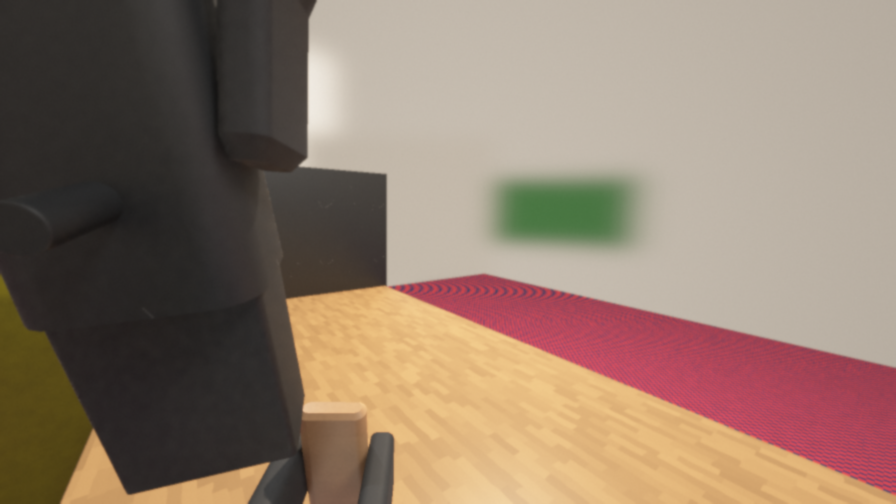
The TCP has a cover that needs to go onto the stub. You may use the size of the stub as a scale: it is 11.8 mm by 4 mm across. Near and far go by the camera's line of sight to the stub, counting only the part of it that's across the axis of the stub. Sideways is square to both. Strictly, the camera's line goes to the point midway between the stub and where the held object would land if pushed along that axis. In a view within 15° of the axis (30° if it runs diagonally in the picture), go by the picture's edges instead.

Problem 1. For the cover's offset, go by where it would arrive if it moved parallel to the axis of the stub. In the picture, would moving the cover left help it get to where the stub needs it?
No
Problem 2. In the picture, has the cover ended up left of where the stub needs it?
Yes
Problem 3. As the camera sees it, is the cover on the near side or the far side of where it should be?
the near side
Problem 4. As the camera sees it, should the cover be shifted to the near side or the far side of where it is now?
the far side
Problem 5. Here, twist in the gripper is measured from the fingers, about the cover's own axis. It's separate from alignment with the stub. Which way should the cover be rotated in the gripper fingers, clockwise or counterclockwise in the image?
Clockwise
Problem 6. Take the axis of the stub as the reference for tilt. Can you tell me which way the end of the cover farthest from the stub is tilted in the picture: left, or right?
Left
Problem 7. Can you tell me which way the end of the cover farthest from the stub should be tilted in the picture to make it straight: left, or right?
Right
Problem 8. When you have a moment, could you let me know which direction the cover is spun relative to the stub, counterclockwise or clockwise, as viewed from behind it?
Counterclockwise
